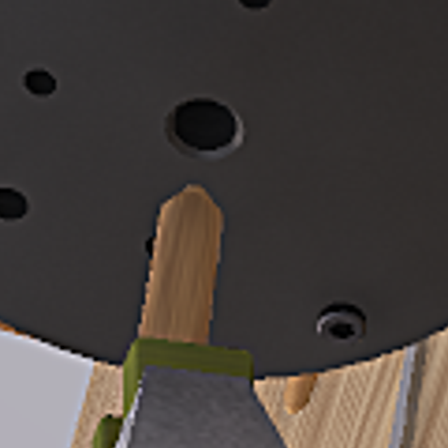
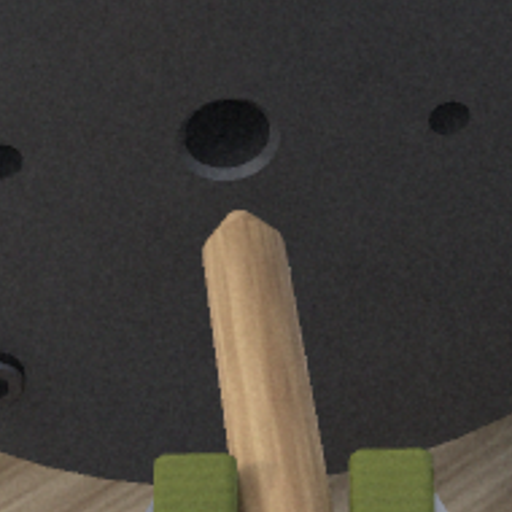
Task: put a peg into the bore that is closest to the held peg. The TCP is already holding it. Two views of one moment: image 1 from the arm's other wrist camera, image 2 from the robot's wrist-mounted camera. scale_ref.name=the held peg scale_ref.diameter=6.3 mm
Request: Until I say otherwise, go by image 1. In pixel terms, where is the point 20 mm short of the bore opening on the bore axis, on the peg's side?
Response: (184, 260)

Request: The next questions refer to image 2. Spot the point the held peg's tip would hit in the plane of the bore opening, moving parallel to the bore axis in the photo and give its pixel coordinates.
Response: (226, 140)

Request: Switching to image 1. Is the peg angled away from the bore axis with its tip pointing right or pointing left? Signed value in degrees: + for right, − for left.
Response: 0

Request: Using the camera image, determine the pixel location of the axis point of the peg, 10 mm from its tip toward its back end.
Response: (184, 262)

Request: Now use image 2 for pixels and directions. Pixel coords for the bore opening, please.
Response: (227, 140)

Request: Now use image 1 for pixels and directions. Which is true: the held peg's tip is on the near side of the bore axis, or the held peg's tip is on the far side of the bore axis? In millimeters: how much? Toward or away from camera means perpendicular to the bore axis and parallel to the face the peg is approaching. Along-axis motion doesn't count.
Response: 0 mm

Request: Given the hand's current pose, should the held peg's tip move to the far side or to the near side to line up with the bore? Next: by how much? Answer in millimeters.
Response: 0 mm

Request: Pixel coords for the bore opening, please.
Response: (204, 129)

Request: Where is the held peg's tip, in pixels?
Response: (194, 193)

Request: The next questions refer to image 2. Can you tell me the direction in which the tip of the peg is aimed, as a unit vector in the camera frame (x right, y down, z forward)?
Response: [-0.13, -0.64, 0.76]

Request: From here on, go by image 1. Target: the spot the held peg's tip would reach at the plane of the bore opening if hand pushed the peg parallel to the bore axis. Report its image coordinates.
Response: (204, 130)

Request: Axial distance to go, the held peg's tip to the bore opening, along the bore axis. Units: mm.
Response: 10 mm

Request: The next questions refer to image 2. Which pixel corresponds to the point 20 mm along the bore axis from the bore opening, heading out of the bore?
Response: (255, 307)

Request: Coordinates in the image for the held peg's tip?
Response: (239, 220)
